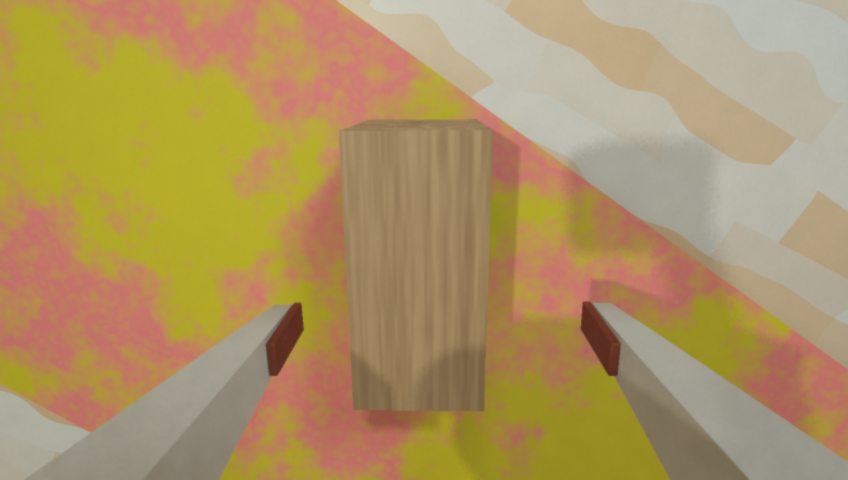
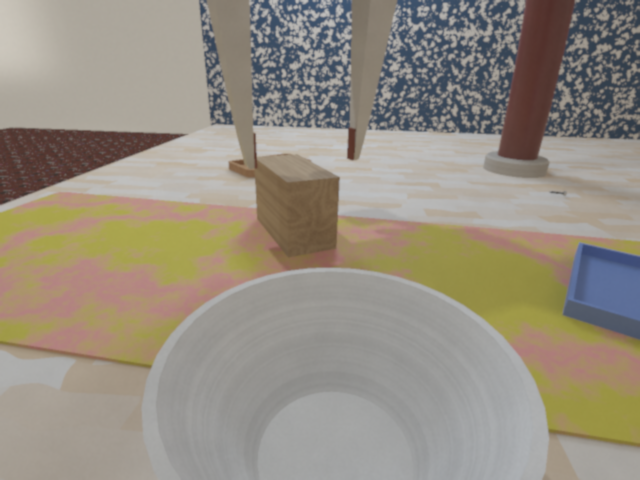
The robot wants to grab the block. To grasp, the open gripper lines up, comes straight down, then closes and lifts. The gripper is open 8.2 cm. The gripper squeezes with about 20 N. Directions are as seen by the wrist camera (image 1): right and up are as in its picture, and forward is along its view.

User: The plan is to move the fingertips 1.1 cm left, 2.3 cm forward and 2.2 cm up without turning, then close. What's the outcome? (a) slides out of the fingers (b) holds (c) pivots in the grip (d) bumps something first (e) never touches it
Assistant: b
